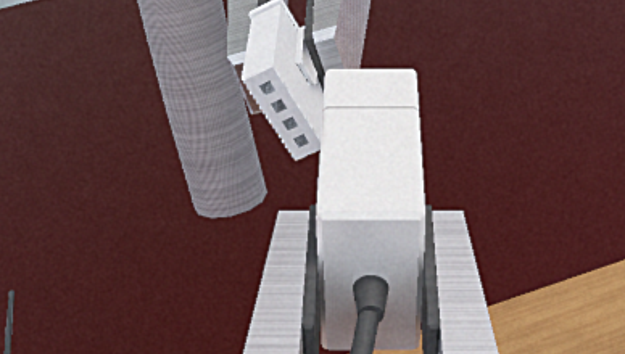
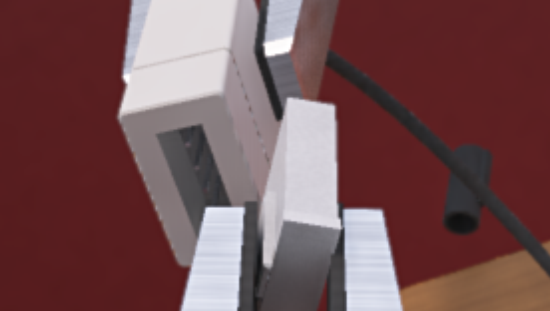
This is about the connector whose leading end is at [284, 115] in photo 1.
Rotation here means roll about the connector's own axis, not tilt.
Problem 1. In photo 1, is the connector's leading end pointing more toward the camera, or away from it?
toward
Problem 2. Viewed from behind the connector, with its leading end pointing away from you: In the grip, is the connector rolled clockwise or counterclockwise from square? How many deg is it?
11° clockwise
